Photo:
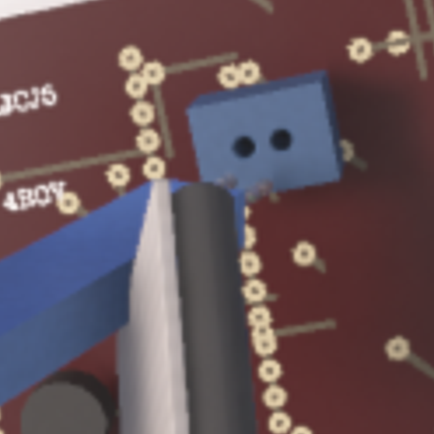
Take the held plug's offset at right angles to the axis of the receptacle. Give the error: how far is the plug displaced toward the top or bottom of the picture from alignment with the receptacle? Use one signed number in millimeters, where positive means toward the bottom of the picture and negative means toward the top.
+2 mm

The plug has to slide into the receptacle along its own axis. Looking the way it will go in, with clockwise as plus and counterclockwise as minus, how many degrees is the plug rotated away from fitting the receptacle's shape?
+13°

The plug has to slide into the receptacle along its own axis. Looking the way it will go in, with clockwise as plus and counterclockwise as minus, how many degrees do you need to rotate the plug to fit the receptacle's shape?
-13°

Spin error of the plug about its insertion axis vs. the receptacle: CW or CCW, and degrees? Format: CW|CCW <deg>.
CW 13

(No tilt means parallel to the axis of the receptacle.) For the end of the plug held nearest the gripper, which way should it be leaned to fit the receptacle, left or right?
right

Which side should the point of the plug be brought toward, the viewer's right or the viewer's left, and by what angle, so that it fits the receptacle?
The viewer's left, 20°

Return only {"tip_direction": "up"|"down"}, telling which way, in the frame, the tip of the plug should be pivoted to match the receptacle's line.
{"tip_direction": "down"}

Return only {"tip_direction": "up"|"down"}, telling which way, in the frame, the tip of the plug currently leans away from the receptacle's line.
{"tip_direction": "up"}

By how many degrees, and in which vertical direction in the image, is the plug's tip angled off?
7° up
